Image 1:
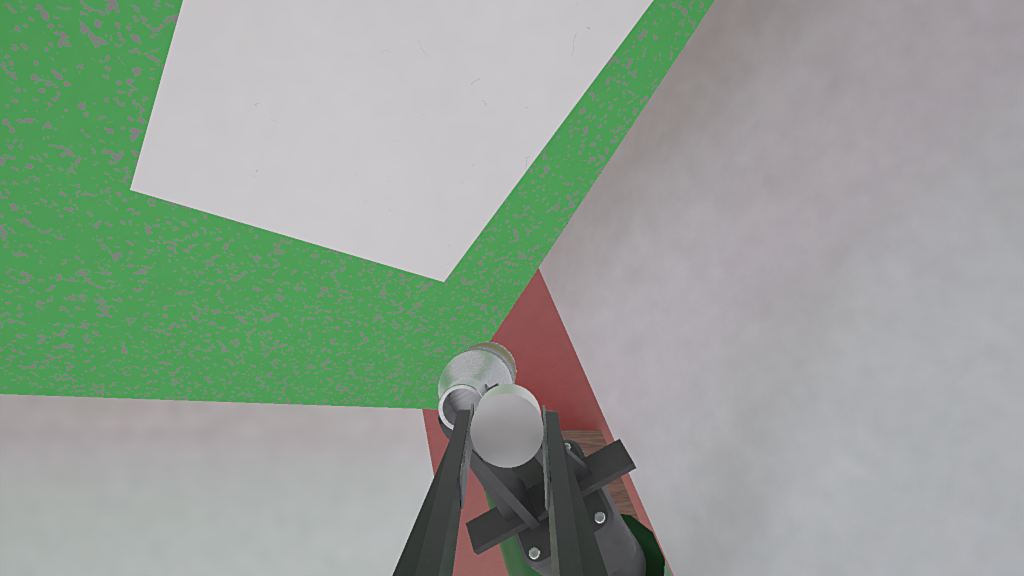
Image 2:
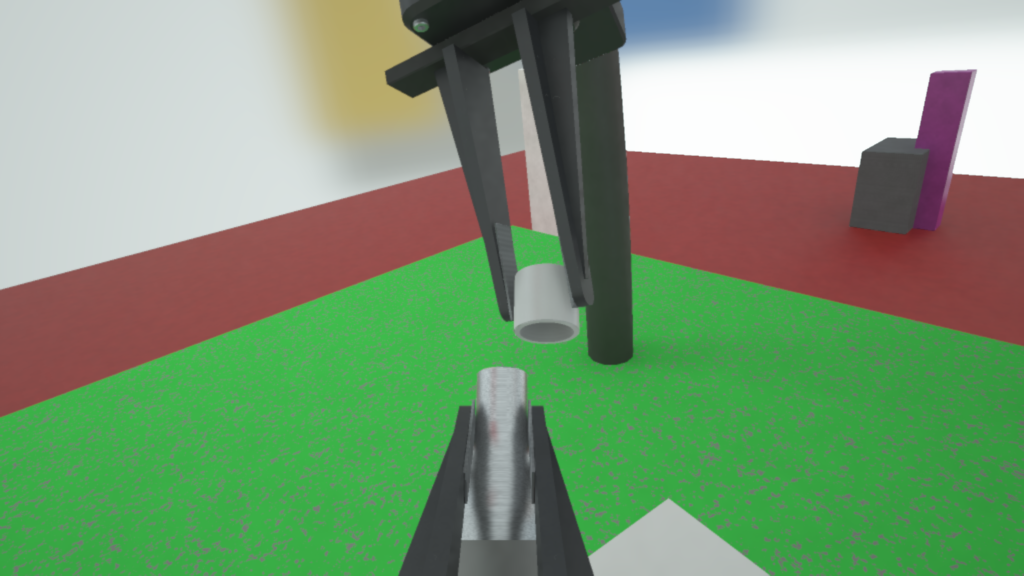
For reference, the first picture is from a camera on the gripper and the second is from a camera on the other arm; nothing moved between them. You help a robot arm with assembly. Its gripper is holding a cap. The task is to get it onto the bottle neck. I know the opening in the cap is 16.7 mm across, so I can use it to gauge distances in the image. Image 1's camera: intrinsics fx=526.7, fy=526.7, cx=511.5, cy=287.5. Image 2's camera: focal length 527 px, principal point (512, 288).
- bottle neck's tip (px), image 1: (461, 407)
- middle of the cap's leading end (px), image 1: (508, 416)
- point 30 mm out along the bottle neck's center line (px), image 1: (447, 428)
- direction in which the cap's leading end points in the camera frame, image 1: [0.01, 0.04, 1.00]
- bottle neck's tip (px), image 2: (502, 374)
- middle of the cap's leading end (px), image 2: (546, 332)
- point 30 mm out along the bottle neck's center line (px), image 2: (502, 288)
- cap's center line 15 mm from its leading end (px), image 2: (546, 288)
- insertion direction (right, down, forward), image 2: [0.00, 0.89, -0.45]
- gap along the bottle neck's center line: 11 mm
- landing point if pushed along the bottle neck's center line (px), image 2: (547, 365)
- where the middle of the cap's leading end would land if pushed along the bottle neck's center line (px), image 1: (509, 409)
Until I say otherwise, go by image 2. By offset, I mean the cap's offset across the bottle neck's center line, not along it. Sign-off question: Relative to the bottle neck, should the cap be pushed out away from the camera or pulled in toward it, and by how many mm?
Out away from the camera, 8 mm
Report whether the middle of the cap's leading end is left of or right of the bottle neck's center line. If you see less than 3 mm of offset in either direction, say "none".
right
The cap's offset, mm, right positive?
14 mm
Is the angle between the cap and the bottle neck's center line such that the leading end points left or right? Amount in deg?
left, 1°
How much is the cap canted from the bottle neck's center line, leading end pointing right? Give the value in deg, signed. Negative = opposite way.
-1
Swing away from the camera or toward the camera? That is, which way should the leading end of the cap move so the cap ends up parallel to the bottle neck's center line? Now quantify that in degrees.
toward, 1°
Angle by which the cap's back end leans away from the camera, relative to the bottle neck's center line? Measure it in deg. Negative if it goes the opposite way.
-1
